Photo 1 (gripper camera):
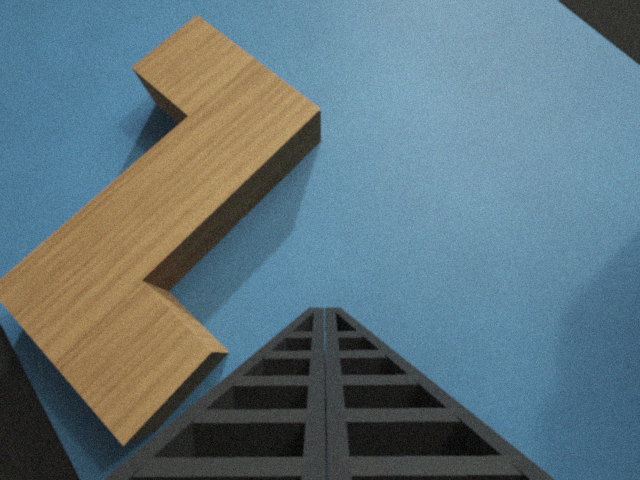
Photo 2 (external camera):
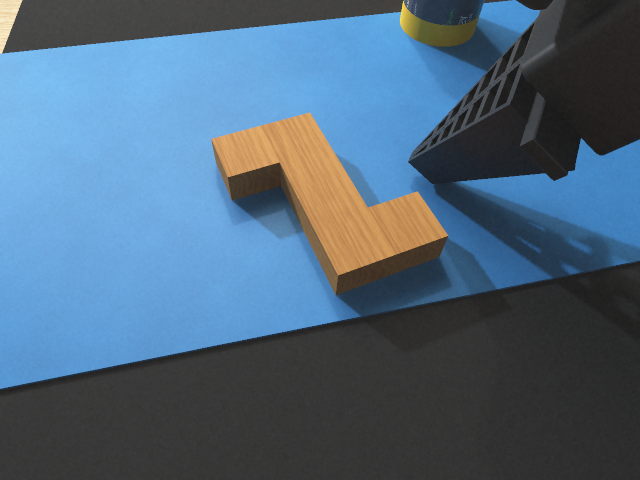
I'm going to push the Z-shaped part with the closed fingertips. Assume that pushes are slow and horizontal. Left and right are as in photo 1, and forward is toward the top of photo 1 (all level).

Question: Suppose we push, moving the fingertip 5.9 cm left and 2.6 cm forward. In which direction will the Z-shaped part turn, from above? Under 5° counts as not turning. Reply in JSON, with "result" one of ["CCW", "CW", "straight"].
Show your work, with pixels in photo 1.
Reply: The push goes from (324, 337) to (123, 244).
In photo 1, it goes mostly left.
The center of mass is at (178, 204). Projected to the push's height, it's at (182, 209).
The push's line passes below the center of mass.
Pushing left, below the center of mass, turns it clockwise.
Answer: {"result": "CW"}

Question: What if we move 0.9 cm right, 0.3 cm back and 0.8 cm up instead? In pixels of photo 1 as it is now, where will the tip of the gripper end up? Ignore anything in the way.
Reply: (362, 346)

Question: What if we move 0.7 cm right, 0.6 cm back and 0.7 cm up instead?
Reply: (352, 359)
